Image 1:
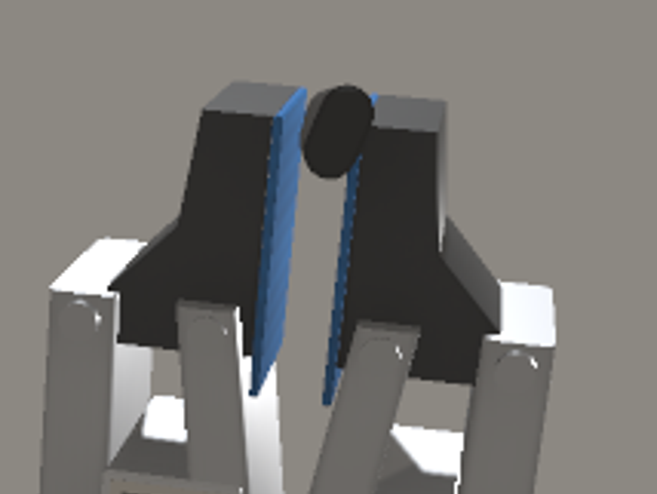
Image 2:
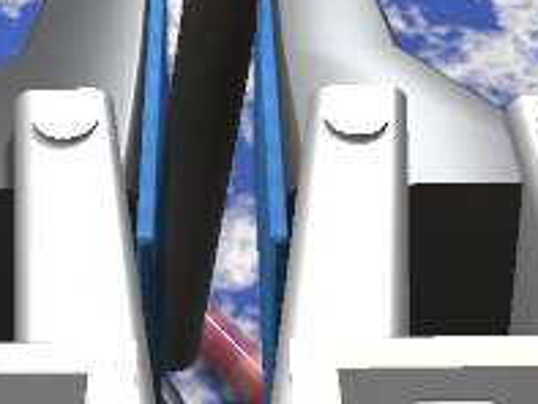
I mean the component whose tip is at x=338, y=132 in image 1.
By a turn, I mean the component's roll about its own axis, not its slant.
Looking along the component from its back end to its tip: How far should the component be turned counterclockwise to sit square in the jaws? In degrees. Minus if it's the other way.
-18.1
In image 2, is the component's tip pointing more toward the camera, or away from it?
Away
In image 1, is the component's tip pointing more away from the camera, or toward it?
Toward
